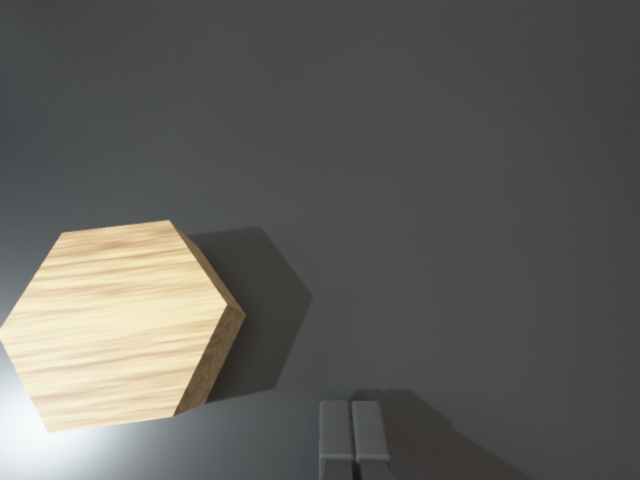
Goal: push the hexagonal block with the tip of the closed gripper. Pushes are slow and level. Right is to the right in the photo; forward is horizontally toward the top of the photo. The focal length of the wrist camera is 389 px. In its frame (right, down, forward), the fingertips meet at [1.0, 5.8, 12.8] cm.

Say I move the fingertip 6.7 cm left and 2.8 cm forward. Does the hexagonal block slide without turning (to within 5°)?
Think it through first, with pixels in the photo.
The push goes from [349, 417] to [156, 331].
In the photo, it goes mostly left.
The center of mass is at [137, 323]. Projected to the push's height, it's at [144, 324].
The push's line passes through the center of mass.
Pushing left, through the center of mass, slides it with almost no turn.
Answer: Yes.
